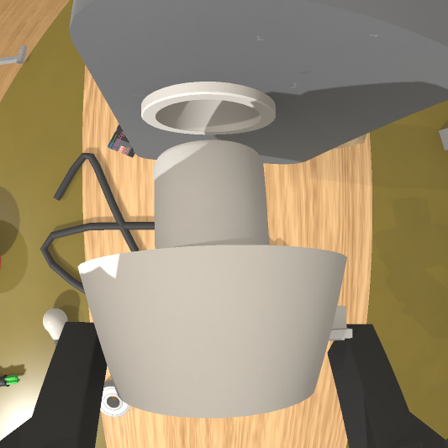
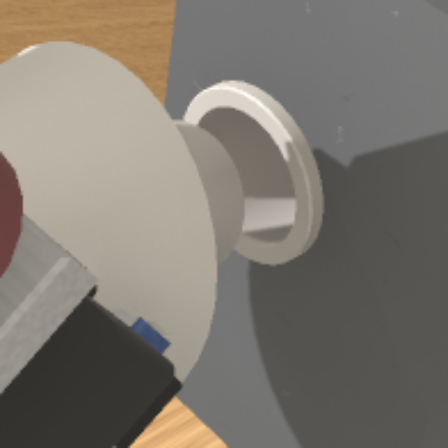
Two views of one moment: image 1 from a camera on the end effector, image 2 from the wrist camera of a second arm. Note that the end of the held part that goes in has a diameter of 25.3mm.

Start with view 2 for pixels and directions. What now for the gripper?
Tilt the held part's rear end 6° down in the image and 11° away from the camera, pivoting on its tip. Move the held part 1.4 mm down in the image and 1.5 mm away from the camera. Then push it straight in.
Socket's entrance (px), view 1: (208, 117)
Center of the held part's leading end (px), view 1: (208, 162)
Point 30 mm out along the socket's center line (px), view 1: (207, 238)
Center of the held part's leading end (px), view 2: (190, 195)
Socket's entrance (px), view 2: (242, 178)
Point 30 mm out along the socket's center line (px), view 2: (104, 248)
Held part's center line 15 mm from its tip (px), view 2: (124, 216)
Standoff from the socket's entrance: 11.9 mm
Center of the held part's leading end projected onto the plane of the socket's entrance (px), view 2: (243, 168)
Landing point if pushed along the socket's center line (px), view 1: (208, 115)
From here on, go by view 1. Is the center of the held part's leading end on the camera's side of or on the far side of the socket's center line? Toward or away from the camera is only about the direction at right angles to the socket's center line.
Camera's side
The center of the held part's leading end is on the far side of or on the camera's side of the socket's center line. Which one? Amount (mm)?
2.0 mm to the camera's side
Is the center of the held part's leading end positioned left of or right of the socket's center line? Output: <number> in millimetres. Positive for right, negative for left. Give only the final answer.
0.1
